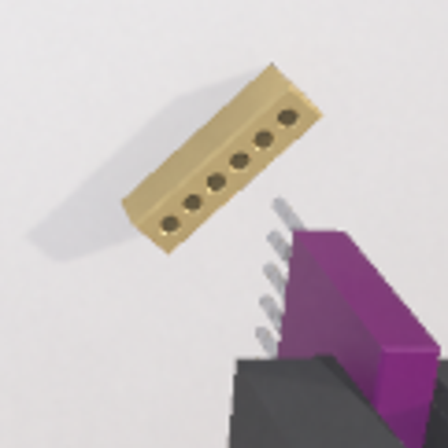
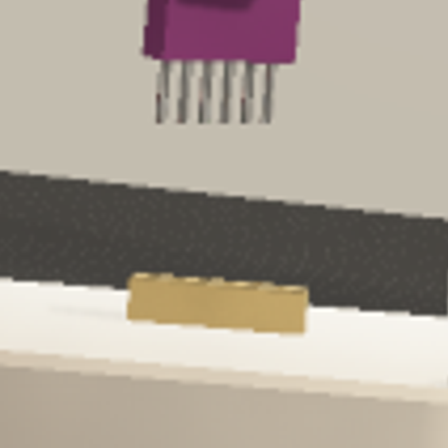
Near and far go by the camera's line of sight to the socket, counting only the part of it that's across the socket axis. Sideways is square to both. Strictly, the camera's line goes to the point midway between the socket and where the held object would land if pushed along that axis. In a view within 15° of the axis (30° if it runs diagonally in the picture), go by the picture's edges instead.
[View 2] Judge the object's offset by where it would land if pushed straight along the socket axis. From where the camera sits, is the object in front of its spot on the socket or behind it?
behind
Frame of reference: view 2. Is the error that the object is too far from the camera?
Yes
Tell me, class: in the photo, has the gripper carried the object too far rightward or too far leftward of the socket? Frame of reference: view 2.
It has carried it too far leftward.
